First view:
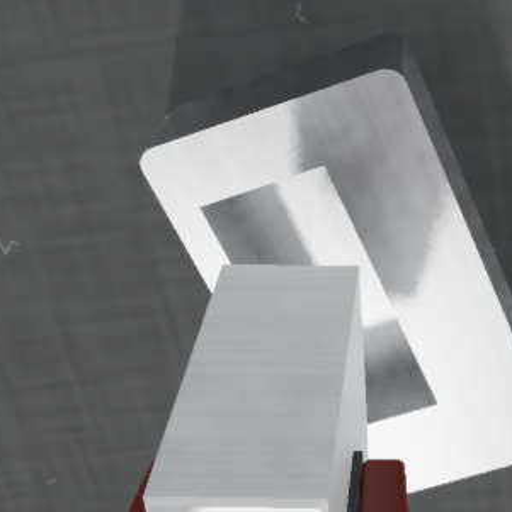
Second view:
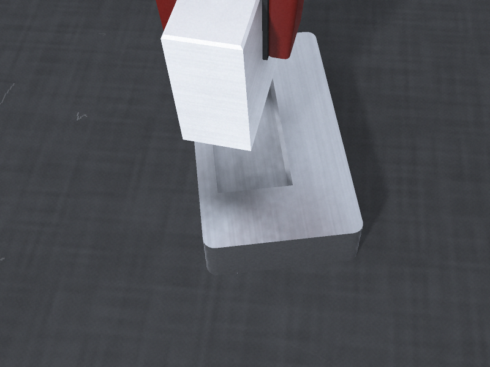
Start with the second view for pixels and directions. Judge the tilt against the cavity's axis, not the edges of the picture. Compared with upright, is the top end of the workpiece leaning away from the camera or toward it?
toward
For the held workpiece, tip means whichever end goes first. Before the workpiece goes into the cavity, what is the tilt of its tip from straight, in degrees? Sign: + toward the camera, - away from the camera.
-3°
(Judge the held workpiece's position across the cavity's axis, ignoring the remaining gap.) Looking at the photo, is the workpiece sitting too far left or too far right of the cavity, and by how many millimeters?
Too far left, 1 mm
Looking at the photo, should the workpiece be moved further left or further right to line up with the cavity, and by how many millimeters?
Further right, 1 mm
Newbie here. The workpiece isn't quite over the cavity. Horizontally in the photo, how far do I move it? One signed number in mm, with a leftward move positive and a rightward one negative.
-1 mm
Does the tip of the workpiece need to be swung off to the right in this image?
No.
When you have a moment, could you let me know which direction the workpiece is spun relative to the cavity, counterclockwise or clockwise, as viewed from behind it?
Clockwise
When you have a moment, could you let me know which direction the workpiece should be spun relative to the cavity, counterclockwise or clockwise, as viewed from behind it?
Counterclockwise
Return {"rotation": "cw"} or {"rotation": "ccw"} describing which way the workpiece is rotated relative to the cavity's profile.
{"rotation": "cw"}
